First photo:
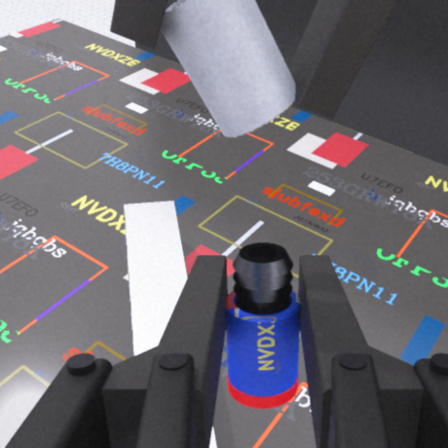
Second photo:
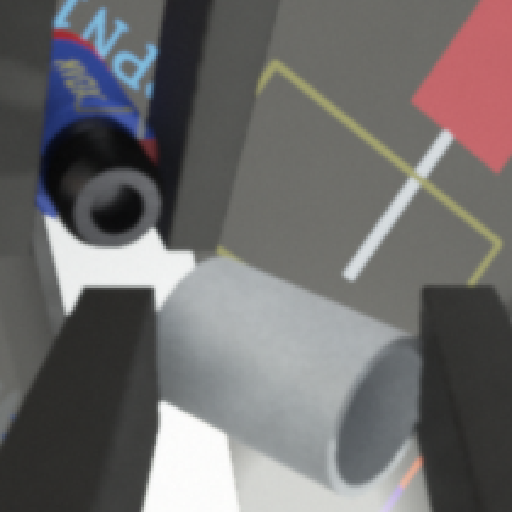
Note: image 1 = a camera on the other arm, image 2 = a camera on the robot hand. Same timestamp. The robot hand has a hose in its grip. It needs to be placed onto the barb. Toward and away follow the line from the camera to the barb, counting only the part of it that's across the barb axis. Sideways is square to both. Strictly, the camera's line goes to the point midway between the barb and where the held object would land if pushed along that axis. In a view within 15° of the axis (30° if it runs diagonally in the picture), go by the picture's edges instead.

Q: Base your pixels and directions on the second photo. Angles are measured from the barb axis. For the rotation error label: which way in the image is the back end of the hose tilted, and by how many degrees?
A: Right, 27°
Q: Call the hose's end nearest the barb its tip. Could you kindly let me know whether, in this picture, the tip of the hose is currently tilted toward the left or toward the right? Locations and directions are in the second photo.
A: The tip is tilted toward the left.
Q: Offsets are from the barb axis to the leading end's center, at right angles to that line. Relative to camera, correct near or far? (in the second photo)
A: Far
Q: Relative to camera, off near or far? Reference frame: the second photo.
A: Near
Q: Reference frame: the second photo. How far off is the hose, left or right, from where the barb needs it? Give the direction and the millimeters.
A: 1 mm right
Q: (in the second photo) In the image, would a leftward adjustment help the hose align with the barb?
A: Yes
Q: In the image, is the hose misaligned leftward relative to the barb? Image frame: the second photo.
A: No
